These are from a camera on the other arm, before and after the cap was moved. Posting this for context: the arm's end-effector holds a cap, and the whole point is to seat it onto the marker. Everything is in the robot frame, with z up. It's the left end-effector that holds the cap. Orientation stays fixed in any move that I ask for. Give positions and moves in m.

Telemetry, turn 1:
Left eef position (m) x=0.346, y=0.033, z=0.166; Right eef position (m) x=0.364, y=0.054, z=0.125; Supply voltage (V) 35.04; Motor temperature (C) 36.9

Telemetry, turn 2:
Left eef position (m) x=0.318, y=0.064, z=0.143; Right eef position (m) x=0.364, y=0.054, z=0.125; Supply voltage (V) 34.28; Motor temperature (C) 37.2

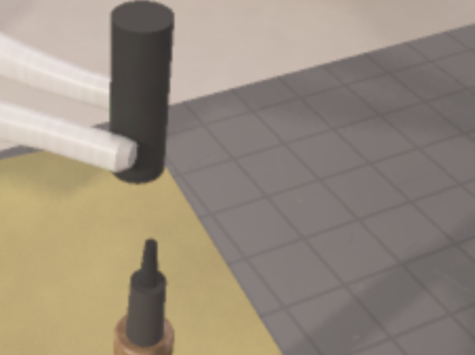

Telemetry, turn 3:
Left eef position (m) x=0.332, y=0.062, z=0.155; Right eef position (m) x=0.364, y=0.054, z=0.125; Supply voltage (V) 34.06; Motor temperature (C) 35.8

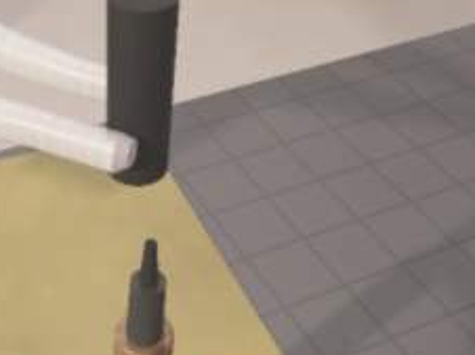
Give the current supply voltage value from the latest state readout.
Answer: 34.06 V
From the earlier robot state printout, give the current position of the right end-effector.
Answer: x=0.364, y=0.054, z=0.125
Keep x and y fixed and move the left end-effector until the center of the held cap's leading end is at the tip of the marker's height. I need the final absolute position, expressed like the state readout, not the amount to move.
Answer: x=0.332, y=0.062, z=0.141
